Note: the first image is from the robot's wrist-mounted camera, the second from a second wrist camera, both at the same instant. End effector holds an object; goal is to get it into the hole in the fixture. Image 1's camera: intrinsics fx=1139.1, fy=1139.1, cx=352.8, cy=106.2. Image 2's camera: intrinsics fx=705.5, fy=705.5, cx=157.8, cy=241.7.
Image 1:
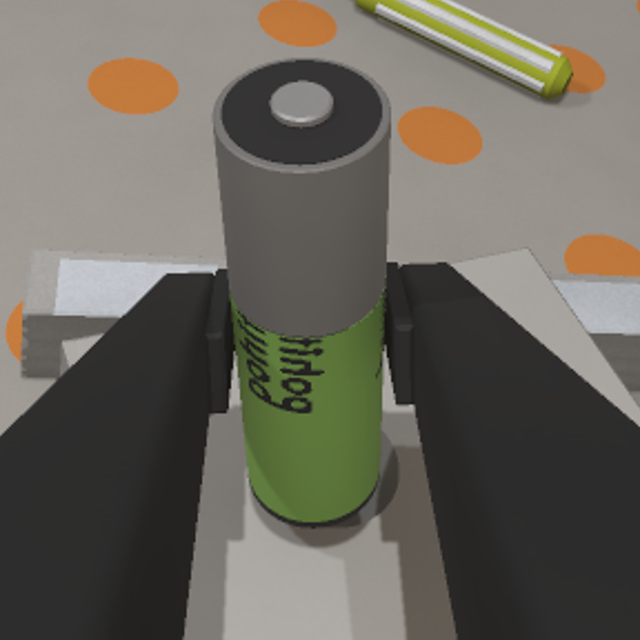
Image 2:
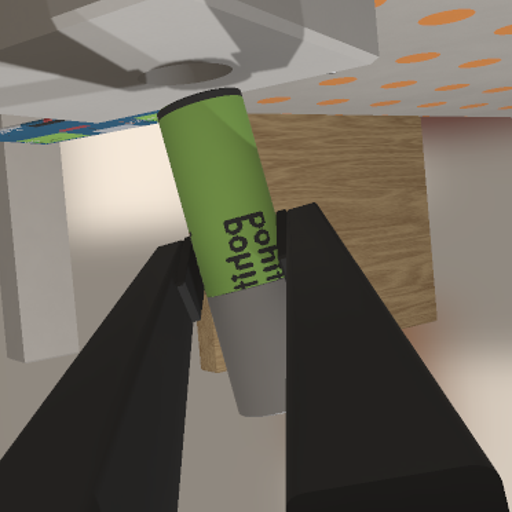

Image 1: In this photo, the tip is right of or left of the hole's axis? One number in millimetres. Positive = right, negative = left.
-1.9
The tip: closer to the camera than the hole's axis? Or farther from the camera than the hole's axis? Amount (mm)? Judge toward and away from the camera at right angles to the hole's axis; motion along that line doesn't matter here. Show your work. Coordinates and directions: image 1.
Image 1: tip at [314, 469], hole at [329, 462]
Image 2: tip at [198, 102], hole at [184, 74]
Let g be the gap along the axis, d the offset away from image 1's camera, and s the offset to the right in image 1
s ≈ -1.9 mm
In image 1 it looks -1.4 mm out along the axis: 0.58 g + 0.82 d + 0.01 s = -1.4
In image 2 it looks 5.8 mm out along the axis: 0.98 g + 0.2 d - 0.01 s = 5.8
Solving: g = 7.3 mm, d = -6.8 mm
Answer: closer, 6.8 mm
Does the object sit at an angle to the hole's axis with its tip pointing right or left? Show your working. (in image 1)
Tip at [314, 469]
50 mm back along its center line: [305, 213]
If it were straight, that would be at [388, 213]
The difference has a component of 79.2 px left
At about 8.99 px/mm, that's 79.2 / 8.99 = 8.8 mm
Its rear end leans asin(8.8 / 50) = 10° that way, so its tip points right
Answer: right
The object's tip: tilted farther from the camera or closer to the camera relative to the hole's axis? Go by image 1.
farther
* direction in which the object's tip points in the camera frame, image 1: [0.00, 0.77, 0.64]
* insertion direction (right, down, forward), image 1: [-0.19, 0.77, 0.61]
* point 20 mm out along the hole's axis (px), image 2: [192, 165]
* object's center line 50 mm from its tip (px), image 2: [262, 333]
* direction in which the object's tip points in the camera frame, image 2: [-0.26, -0.96, 0.04]
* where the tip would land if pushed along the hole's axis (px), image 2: [195, 66]
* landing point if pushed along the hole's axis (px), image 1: [305, 498]
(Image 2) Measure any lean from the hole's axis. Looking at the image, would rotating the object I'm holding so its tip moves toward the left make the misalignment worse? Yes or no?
Yes
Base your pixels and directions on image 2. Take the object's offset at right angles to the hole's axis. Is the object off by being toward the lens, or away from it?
Toward the lens, 6.8 mm.
